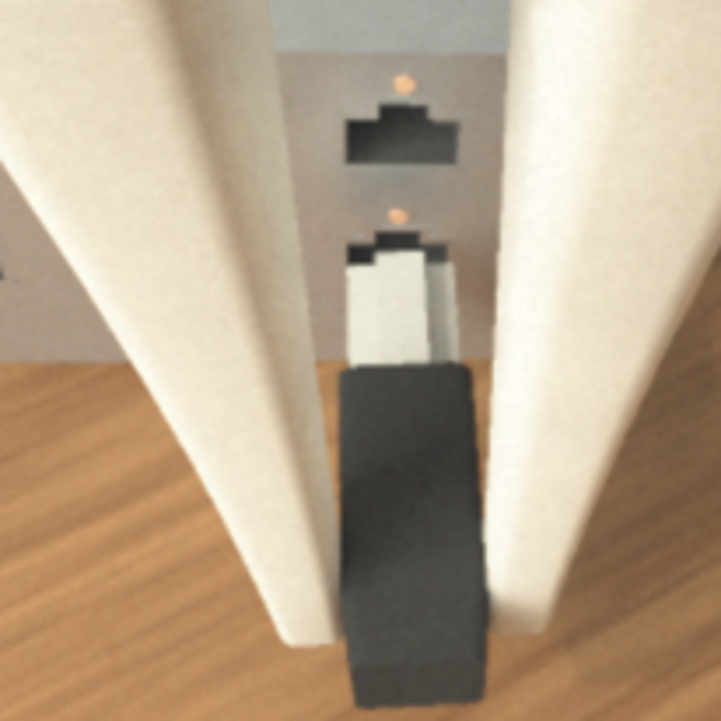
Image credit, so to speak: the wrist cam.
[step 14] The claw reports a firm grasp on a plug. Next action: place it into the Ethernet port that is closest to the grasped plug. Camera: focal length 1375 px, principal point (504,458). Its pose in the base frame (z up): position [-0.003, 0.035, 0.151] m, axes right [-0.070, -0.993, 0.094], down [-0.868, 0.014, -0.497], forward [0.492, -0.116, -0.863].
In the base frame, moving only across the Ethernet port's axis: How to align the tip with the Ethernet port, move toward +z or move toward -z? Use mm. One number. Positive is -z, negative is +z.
5.1

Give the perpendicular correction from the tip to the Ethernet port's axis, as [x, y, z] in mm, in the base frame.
[0.0, 0.1, -5.1]

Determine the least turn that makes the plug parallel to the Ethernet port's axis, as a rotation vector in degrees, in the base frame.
[0, 0, 0]

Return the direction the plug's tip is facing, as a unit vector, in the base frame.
[1.00, 0.00, 0.00]

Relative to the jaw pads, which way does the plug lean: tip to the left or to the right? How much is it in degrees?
left, 0.2°

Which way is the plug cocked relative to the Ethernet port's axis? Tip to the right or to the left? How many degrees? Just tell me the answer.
left, 0.2°

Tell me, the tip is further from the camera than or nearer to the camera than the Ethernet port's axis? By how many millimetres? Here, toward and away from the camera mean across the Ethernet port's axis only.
nearer, 5.1 mm

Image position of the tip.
(400,281)

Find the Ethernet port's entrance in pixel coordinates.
(396,261)

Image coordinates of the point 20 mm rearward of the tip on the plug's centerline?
(407,435)

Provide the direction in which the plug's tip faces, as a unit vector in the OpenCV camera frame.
[-0.07, -0.87, 0.49]

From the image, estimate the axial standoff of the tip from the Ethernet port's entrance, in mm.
6.8 mm

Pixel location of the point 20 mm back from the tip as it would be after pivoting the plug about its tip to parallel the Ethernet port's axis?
(407,435)

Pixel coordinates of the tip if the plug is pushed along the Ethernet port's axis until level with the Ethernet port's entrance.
(399,234)

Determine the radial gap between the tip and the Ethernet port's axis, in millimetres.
5.1 mm
